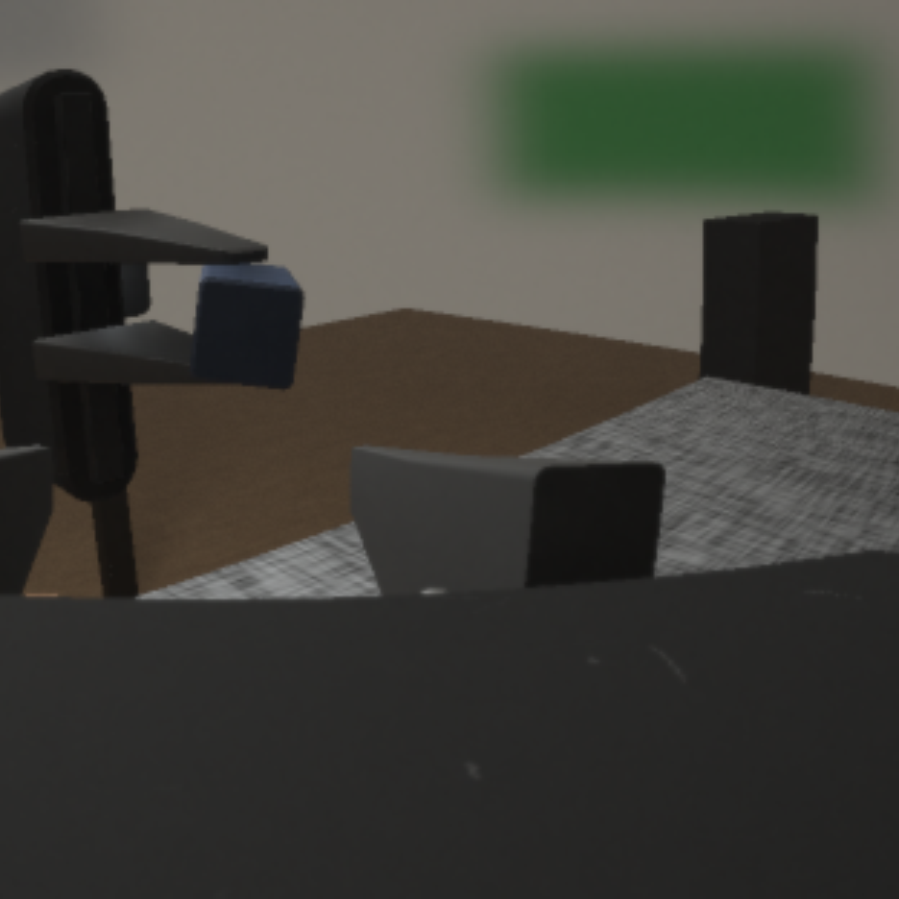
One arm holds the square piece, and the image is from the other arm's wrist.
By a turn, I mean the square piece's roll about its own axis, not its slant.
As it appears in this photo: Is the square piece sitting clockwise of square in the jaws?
Yes

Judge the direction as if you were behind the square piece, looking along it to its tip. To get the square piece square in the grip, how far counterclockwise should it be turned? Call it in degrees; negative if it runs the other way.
-10.6

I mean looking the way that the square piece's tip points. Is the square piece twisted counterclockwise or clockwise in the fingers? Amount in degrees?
Counterclockwise, 10.6°

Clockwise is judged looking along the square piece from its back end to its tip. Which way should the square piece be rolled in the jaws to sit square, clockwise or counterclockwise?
Clockwise
